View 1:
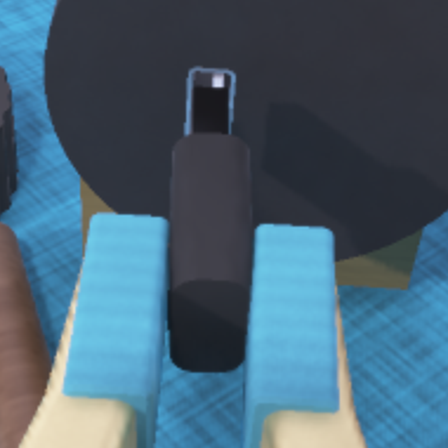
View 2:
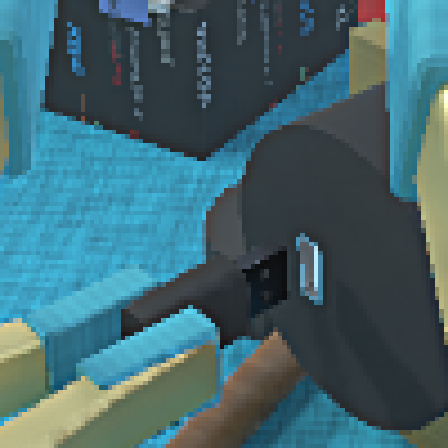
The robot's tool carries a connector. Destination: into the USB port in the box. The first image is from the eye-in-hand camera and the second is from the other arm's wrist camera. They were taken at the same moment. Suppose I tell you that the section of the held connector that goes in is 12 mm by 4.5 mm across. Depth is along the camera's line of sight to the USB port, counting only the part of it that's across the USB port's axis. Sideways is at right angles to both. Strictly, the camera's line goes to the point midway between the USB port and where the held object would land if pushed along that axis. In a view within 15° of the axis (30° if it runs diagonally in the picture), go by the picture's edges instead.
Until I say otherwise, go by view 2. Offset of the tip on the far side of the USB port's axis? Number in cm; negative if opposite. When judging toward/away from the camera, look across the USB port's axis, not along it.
-0.3
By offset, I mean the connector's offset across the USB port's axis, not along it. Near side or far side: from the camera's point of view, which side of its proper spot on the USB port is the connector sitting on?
Near side
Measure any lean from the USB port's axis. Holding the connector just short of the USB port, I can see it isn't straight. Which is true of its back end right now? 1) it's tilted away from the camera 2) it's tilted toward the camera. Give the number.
2
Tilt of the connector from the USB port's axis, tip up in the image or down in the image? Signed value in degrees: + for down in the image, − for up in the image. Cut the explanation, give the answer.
-2
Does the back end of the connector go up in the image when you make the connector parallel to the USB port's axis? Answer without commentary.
Yes
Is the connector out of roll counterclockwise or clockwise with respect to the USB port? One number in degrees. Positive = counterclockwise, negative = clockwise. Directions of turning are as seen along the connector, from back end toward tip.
1
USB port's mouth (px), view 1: (209, 110)
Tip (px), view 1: (209, 123)
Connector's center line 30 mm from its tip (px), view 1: (209, 289)
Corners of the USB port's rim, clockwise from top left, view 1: (192, 70), (231, 73), (225, 148), (188, 145)
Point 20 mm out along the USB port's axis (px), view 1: (202, 208)
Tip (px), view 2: (280, 268)
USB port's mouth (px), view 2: (309, 269)
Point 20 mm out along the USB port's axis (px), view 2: (231, 309)
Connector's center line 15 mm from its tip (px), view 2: (222, 300)
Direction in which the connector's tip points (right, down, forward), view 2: [0.75, -0.30, 0.59]
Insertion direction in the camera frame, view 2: [0.78, -0.28, 0.56]
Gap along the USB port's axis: 0.8 cm
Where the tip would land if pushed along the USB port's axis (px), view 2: (309, 253)
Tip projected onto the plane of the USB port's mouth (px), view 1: (211, 88)
